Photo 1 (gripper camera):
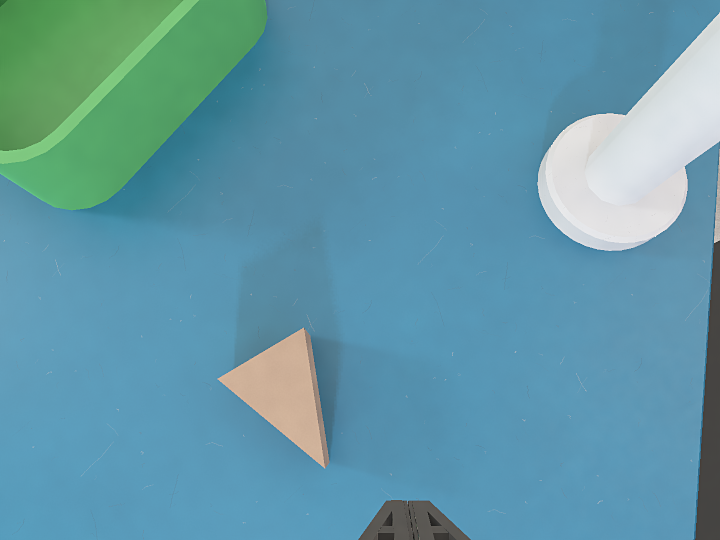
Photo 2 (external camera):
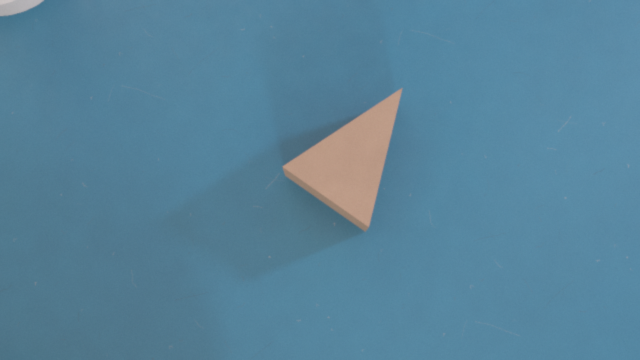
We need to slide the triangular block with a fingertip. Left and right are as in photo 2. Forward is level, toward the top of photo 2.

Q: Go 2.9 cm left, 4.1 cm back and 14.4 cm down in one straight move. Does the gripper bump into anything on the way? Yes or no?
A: No
